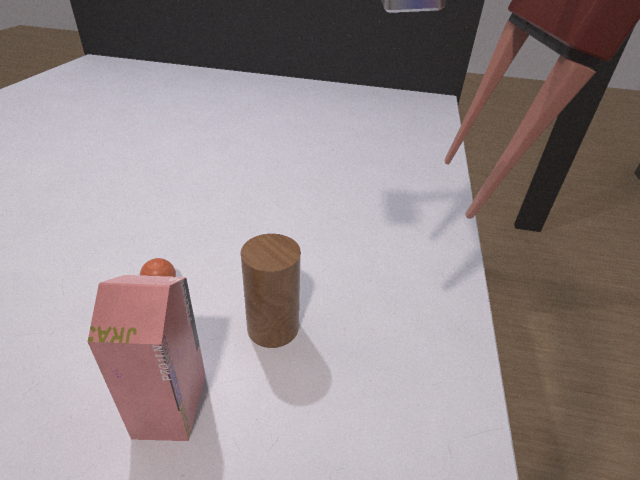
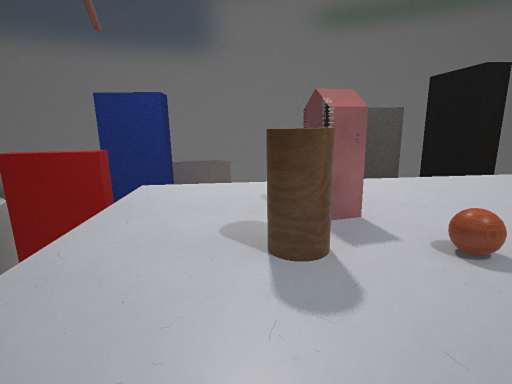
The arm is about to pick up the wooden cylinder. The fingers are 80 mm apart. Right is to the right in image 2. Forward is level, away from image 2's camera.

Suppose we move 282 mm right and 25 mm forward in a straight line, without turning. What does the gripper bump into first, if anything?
Nothing
